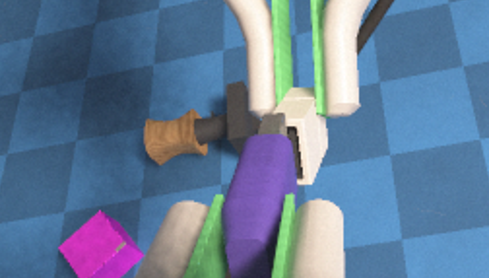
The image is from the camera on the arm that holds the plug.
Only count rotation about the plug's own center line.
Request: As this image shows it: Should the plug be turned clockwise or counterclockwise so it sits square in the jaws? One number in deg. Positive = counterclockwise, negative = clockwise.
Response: -4
